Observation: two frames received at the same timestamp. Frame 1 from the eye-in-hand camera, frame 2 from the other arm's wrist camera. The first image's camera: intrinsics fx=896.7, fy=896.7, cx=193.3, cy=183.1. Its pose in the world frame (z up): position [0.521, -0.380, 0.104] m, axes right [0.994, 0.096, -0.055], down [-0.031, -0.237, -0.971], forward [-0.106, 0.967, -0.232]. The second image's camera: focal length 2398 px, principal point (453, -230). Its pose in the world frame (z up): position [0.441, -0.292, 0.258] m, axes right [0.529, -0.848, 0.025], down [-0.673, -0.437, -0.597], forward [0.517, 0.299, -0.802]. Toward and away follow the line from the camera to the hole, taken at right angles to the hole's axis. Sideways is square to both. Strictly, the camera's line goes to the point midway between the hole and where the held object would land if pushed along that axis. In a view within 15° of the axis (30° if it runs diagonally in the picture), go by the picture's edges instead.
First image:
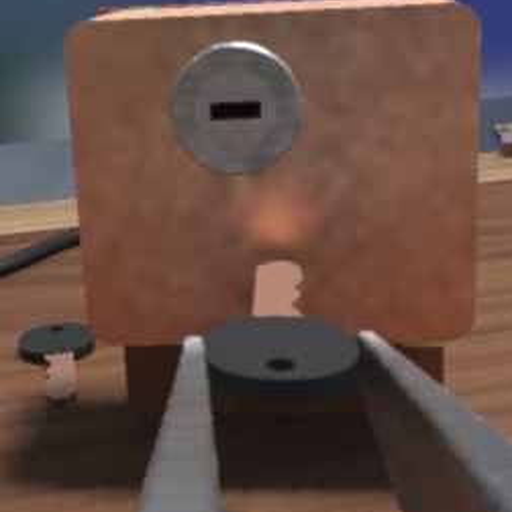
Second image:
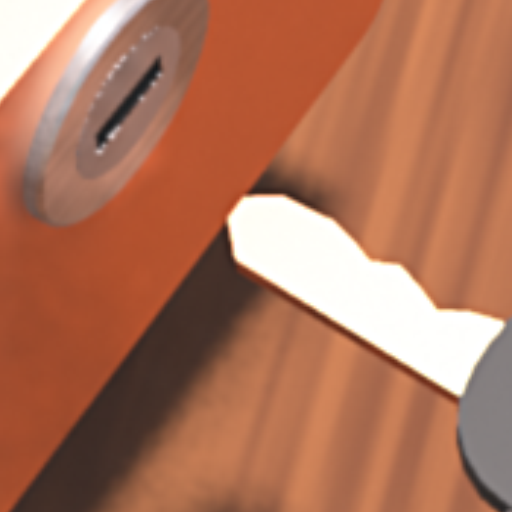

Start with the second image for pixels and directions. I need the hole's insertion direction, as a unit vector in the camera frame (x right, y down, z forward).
[-0.85, -0.44, 0.30]
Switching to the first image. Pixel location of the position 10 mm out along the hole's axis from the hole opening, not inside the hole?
(232, 120)
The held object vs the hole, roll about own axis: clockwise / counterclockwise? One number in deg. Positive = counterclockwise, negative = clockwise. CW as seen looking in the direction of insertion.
-1.9
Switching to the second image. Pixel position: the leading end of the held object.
(237, 214)
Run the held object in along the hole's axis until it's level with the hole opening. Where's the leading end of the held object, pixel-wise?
(199, 191)
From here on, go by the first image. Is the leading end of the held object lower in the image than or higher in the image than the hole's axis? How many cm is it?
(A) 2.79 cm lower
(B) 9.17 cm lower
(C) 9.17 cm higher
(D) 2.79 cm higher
A
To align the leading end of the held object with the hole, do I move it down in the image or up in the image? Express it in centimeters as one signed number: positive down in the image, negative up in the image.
-2.79
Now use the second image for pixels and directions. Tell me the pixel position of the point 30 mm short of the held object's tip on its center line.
(507, 377)
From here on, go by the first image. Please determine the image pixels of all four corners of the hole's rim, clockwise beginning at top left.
(209, 102), (260, 100), (261, 118), (210, 120)
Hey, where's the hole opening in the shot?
(235, 110)
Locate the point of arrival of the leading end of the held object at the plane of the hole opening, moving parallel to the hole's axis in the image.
(280, 260)
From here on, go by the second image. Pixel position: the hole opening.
(129, 103)
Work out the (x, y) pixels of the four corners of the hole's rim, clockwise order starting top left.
(159, 53), (162, 72), (98, 153), (94, 134)
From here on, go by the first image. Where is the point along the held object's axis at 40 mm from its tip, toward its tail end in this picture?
(280, 363)
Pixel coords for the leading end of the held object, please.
(280, 268)
